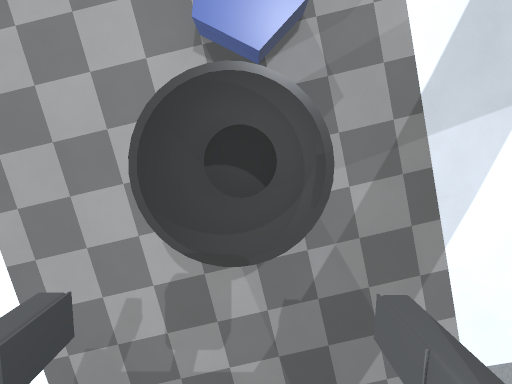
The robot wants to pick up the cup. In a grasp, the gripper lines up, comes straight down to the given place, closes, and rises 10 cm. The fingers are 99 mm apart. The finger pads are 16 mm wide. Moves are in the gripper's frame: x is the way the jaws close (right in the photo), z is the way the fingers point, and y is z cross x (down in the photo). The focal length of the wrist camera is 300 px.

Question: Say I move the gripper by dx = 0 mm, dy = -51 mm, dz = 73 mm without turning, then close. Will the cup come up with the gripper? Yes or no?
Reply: Yes
